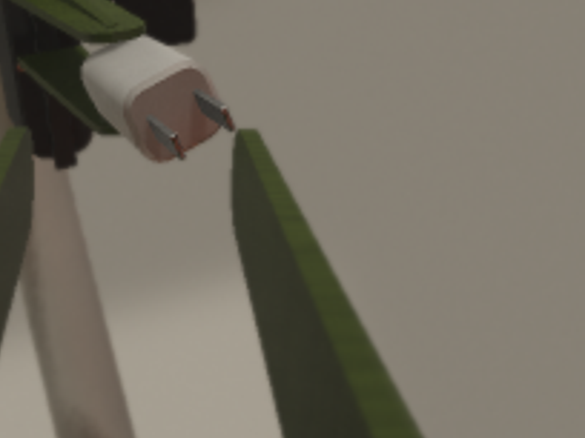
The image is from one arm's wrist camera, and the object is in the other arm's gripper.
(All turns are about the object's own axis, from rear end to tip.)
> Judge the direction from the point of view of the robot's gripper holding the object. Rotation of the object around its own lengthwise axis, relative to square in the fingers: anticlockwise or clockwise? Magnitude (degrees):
18.7° clockwise

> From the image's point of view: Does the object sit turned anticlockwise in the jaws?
Yes
